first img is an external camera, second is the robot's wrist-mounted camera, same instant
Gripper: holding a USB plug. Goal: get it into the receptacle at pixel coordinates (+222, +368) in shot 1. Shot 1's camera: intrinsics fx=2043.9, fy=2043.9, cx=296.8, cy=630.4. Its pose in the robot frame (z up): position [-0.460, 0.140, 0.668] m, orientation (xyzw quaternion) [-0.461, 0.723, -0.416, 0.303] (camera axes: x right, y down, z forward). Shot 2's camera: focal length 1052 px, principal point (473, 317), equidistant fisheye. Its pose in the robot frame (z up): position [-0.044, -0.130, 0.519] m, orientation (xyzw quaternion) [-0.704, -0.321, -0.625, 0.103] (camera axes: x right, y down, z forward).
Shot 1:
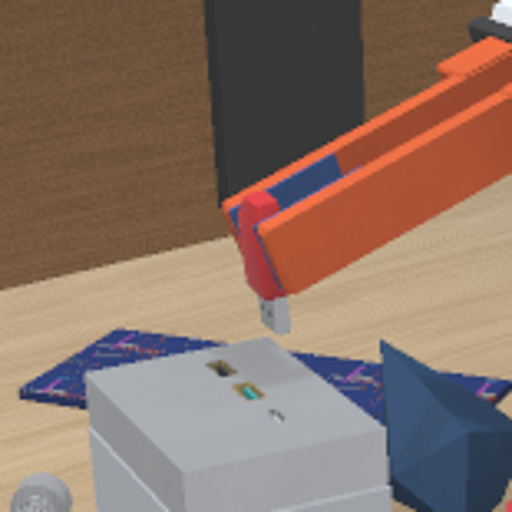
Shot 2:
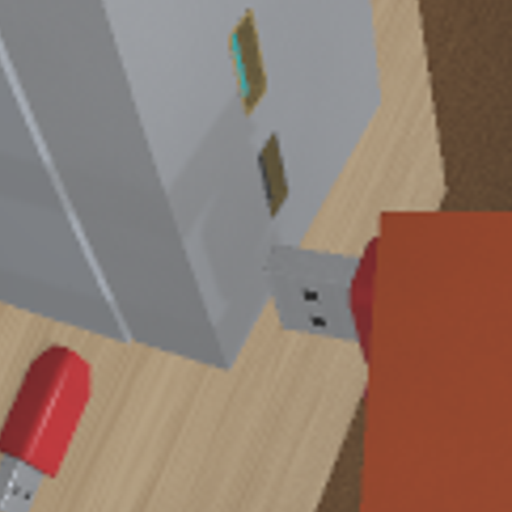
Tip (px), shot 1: (276, 327)
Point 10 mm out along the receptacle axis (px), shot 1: (219, 335)
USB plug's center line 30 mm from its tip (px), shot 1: (263, 228)
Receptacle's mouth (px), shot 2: (273, 176)
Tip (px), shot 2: (278, 287)
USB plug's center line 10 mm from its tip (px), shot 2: (352, 299)
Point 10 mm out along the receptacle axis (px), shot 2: (339, 191)
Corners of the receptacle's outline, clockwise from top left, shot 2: (274, 130), (288, 193), (272, 219), (257, 156)
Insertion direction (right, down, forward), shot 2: [-0.95, -0.26, 0.20]
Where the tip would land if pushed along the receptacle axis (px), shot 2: (215, 269)
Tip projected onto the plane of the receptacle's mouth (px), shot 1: (278, 357)

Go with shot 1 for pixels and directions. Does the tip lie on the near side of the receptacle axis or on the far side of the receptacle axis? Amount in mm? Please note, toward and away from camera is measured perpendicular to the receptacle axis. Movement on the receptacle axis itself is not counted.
Far side, 6.0 mm

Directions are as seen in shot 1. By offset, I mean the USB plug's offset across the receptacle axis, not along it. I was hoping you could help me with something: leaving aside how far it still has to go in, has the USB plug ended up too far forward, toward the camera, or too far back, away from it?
back

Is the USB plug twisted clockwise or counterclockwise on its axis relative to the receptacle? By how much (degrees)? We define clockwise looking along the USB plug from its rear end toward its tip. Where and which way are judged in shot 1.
0.0°

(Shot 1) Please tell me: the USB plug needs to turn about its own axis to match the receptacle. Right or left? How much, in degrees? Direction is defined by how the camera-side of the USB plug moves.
0.0°

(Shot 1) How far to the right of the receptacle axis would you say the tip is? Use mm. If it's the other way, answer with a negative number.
16.4

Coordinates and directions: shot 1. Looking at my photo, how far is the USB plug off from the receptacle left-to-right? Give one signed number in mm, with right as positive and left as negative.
+16.4 mm

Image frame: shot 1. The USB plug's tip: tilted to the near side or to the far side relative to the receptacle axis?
Far side

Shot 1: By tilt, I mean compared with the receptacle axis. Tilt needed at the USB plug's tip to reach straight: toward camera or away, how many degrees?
Toward, 4.3°
